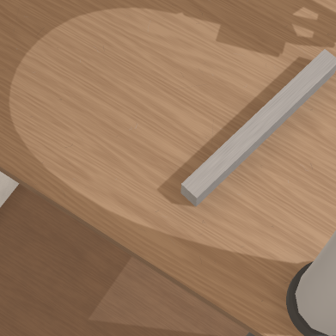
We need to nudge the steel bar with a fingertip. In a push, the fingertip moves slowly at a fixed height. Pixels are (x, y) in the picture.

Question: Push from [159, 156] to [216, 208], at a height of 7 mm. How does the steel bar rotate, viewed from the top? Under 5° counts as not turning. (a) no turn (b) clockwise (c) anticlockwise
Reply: c
